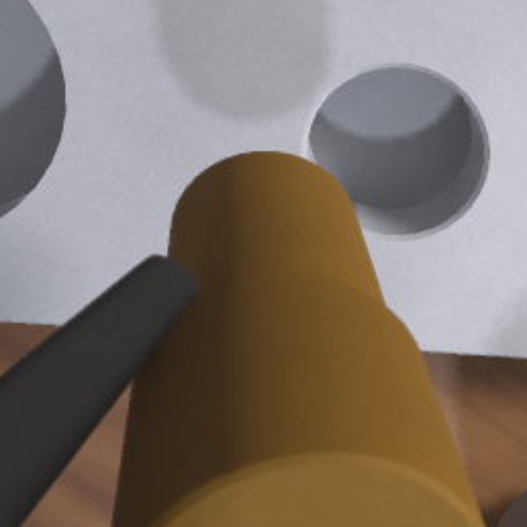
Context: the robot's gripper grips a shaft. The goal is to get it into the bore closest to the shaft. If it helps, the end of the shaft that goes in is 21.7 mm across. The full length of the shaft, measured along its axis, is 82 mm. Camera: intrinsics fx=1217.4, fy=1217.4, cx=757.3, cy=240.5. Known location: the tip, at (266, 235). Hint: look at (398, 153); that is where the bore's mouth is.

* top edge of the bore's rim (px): (391, 68)
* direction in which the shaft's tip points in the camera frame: [-0.38, -0.32, 0.87]
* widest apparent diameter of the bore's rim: 178 px
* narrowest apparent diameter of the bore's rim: 167 px
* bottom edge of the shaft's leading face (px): (275, 316)
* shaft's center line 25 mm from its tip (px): (275, 309)

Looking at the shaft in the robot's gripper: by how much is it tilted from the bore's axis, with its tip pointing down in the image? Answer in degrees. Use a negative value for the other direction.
-5.0

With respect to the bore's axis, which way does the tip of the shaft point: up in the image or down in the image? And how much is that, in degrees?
5.0 degrees up

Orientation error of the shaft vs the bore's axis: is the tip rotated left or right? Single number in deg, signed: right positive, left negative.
-3.9

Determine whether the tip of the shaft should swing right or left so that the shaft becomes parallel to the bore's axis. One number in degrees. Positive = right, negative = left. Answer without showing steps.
3.9
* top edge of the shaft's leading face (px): (257, 150)

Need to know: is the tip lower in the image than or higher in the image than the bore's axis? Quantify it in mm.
3.7 mm lower

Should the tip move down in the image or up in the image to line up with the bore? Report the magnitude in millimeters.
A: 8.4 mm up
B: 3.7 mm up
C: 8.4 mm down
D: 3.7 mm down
B
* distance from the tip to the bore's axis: 17.9 mm
